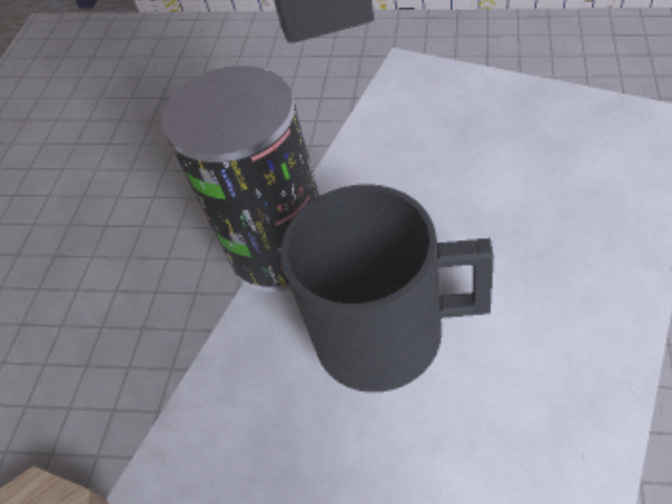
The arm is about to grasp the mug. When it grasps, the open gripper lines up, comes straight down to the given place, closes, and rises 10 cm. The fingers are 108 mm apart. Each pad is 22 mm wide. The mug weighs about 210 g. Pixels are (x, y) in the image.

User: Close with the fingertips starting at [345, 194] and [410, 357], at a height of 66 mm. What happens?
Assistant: It's held firmly, and lifts cleanly.
